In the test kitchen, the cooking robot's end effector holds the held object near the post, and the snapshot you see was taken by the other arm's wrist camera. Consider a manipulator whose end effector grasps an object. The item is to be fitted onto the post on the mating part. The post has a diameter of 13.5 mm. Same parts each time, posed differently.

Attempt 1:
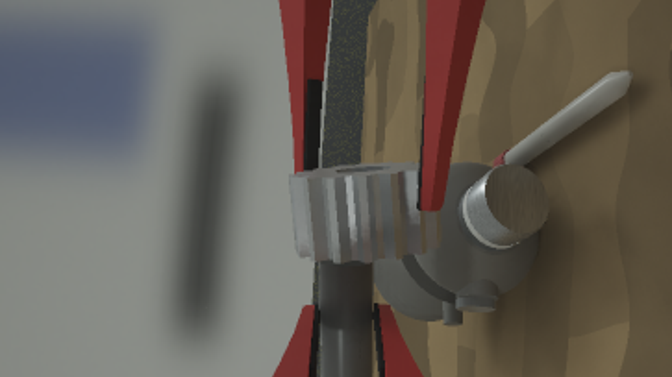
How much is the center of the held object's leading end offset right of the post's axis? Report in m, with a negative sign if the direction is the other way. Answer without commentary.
0.006

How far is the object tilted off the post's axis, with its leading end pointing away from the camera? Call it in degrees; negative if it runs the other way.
1.2
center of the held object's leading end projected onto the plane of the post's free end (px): (368, 258)

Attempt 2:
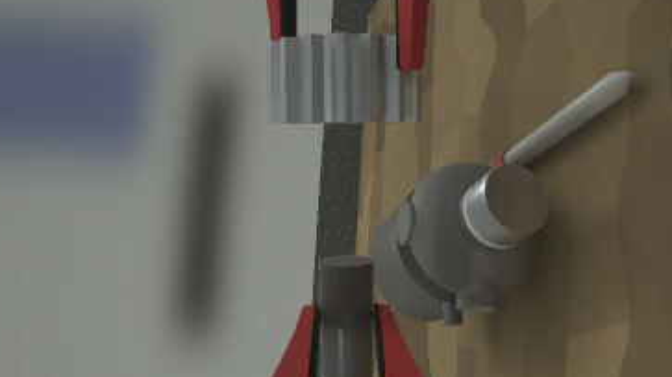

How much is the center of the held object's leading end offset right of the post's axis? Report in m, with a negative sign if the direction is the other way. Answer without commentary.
0.000

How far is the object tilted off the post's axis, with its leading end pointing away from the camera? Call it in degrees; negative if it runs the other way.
0.0
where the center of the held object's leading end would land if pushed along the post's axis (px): (346, 260)

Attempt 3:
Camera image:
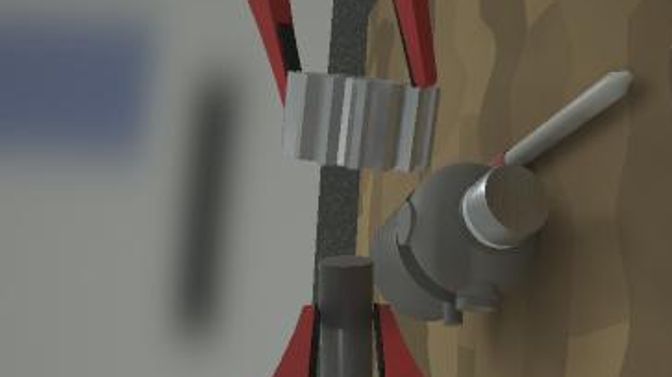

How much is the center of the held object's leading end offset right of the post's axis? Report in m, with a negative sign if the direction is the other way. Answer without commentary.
0.003

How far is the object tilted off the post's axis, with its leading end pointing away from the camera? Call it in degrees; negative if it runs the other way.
6.1
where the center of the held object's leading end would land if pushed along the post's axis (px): (356, 258)

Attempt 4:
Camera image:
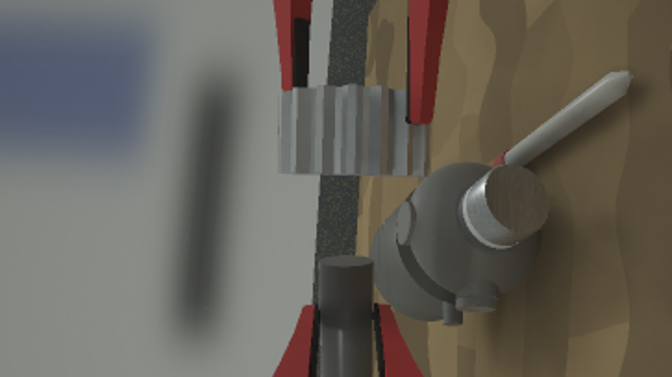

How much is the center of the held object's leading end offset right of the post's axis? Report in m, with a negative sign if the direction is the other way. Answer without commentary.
0.002

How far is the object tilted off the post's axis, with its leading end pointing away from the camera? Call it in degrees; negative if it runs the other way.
-5.0
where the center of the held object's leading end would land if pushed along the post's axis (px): (353, 260)
